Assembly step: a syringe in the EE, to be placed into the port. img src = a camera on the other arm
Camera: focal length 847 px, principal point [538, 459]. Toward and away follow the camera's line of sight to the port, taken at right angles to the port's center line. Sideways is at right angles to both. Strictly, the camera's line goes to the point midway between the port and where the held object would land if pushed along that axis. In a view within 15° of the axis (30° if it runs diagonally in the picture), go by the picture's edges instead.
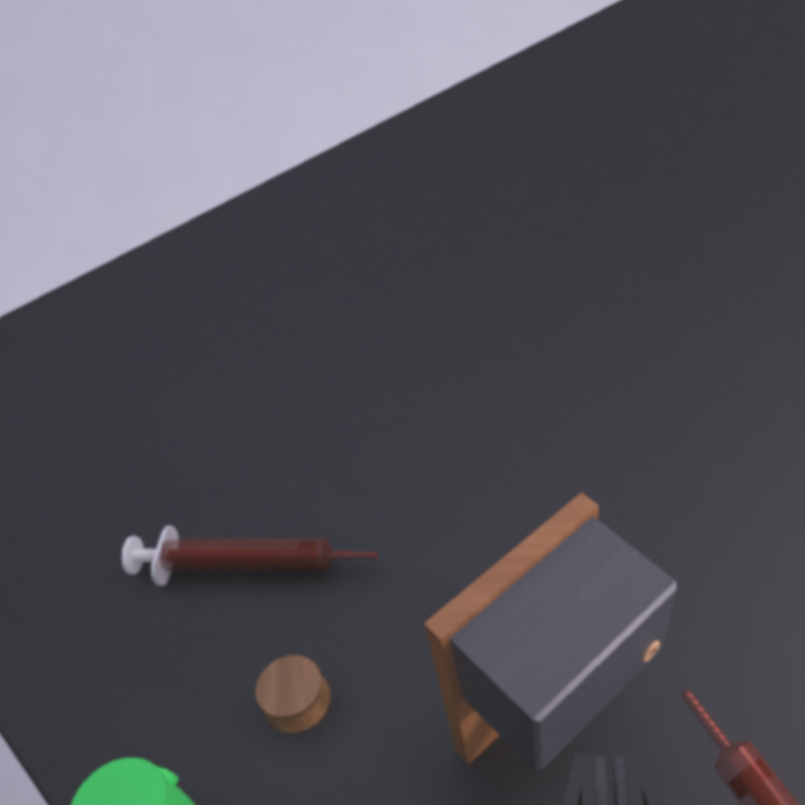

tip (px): [685, 692]
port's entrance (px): [652, 652]
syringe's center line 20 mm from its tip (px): [724, 745]
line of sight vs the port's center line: 77 degrees
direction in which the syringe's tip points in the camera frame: [-0.55, -0.72, 0.43]
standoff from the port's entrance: 17.1 mm
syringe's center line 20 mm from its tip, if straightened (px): [734, 734]
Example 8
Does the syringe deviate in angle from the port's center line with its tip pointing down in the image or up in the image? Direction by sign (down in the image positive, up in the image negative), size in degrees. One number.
-13
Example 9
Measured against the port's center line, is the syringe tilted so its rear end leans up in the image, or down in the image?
down
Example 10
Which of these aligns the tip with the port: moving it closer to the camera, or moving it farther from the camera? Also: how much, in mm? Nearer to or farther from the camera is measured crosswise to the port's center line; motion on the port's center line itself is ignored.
Hard to tell from this view: probably between 4.0 mm closer and 6.0 mm farther. A closer look or another angle would help.
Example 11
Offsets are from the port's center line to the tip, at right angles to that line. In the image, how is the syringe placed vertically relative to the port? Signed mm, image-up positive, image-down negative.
-3.1 mm
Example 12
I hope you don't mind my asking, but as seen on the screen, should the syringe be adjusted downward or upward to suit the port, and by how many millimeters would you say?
Upward, 3.1 mm
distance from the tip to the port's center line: 3.3 mm
